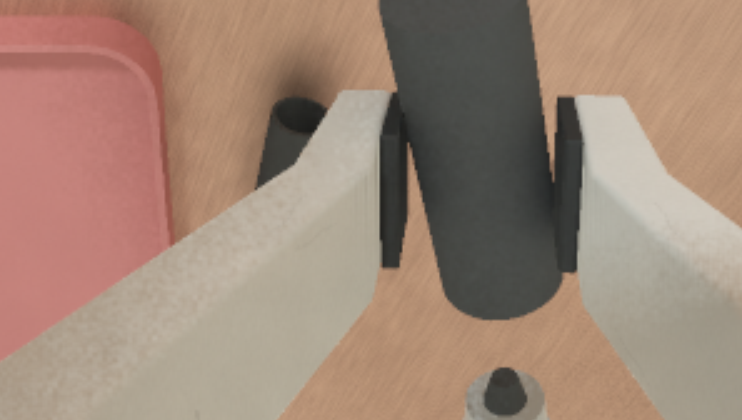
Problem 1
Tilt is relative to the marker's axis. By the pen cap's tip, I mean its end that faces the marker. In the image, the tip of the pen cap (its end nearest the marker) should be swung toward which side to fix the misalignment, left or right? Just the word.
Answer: left
